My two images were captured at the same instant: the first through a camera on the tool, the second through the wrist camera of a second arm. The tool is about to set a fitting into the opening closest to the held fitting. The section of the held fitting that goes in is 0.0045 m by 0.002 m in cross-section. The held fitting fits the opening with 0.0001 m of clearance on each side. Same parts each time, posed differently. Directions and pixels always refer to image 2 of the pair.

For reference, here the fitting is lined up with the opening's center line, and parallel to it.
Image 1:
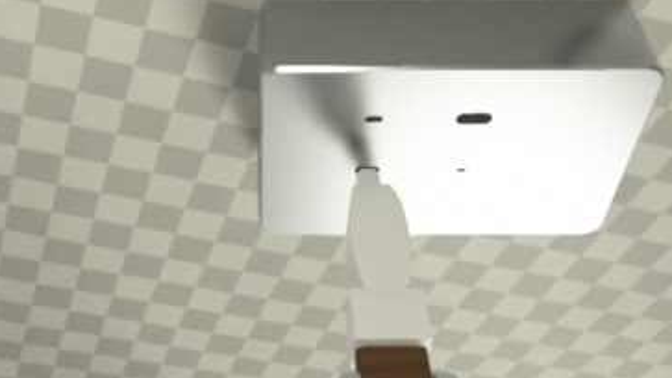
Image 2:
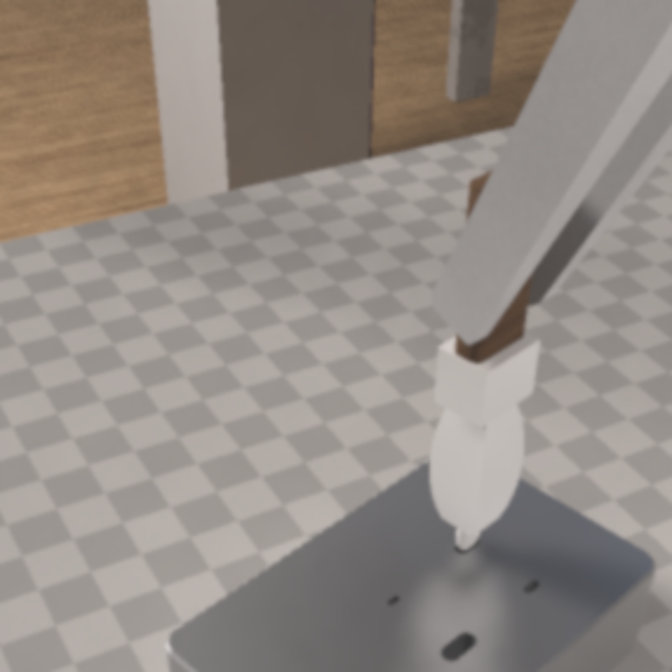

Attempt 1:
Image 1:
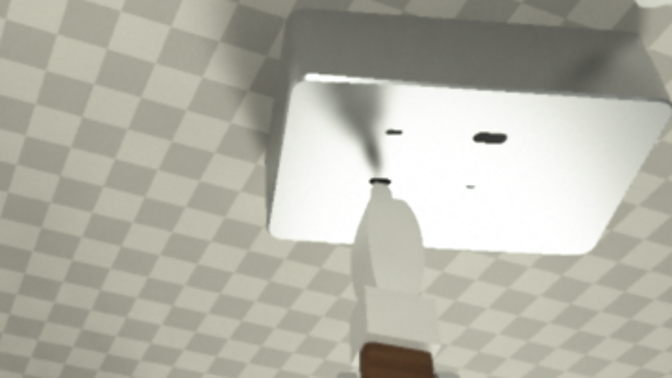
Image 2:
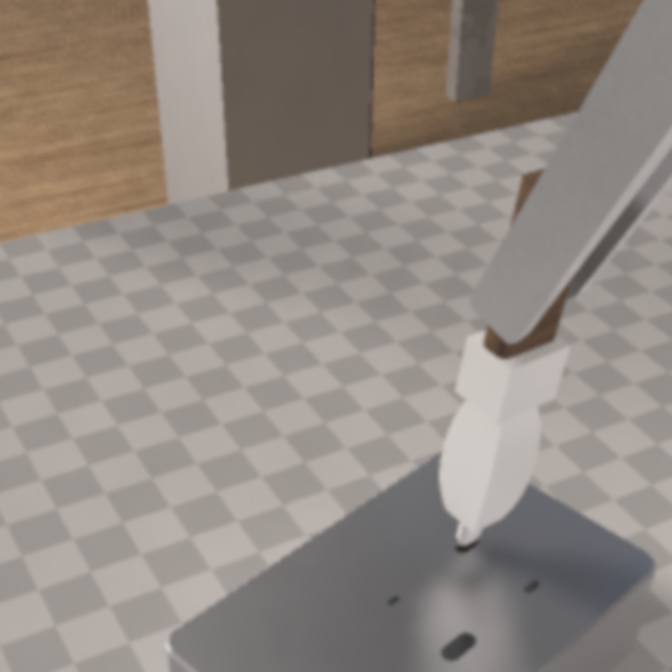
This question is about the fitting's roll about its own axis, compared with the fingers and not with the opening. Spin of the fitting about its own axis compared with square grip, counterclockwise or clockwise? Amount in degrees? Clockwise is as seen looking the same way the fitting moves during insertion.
clockwise, 12.7 degrees
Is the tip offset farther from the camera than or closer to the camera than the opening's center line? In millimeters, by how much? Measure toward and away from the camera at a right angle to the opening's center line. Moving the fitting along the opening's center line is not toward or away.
0 mm
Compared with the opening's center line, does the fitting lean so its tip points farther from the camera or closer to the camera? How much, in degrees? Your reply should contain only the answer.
0.0 degrees
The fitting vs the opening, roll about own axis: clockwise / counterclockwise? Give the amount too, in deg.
clockwise, 7.3 degrees
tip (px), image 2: (467, 540)

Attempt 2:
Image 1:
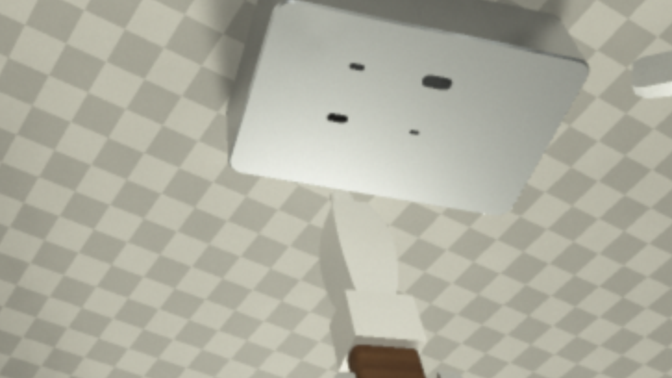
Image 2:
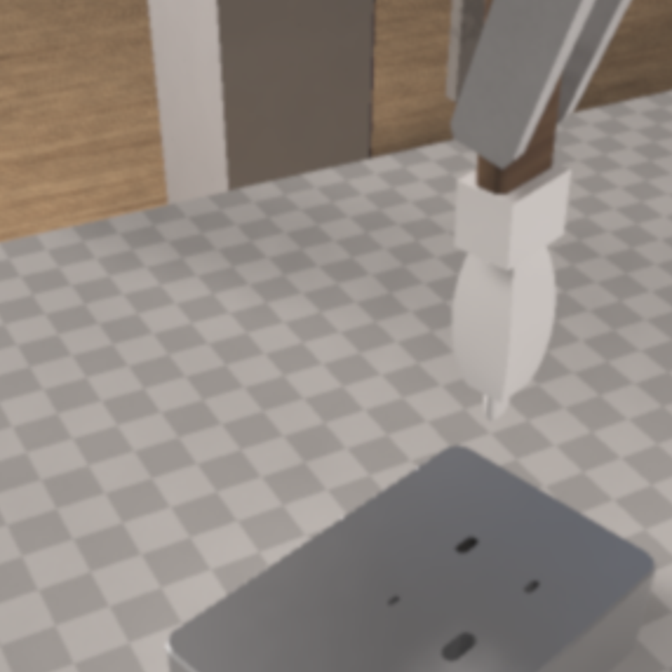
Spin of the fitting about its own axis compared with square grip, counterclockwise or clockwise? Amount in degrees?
clockwise, 13.9 degrees
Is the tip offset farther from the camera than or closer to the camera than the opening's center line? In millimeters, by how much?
farther, 2 mm
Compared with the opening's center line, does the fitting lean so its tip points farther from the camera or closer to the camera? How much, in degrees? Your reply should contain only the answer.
farther, 2.6 degrees
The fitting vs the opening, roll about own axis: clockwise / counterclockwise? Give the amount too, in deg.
counterclockwise, 0.5 degrees
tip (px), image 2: (495, 414)

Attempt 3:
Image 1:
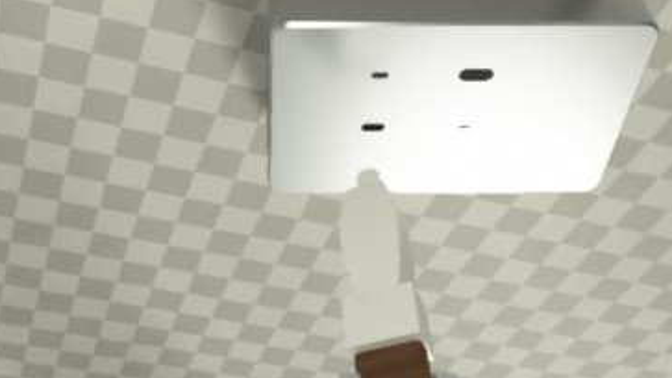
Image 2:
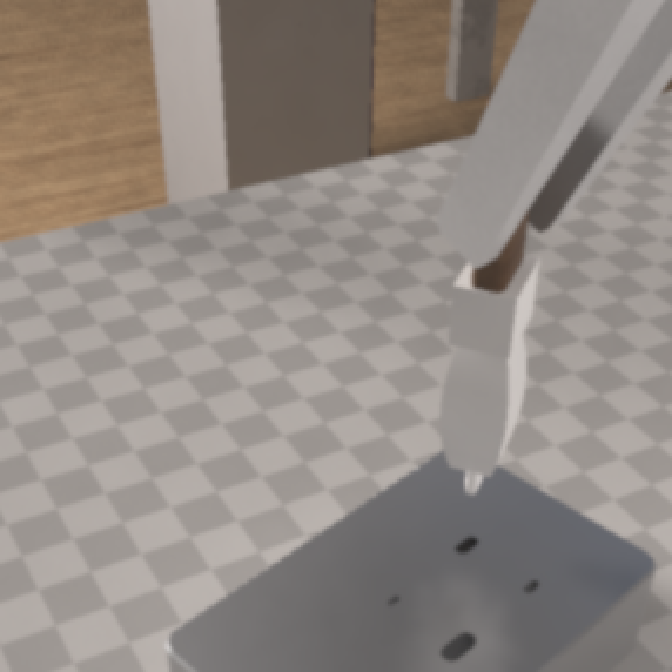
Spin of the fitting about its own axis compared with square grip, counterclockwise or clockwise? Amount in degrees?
counterclockwise, 22.8 degrees
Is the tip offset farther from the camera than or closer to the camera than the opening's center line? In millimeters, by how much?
farther, 2 mm
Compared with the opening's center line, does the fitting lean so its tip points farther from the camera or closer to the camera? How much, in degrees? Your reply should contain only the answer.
0.0 degrees
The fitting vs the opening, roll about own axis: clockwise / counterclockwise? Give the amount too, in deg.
counterclockwise, 22.8 degrees
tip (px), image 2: (473, 488)
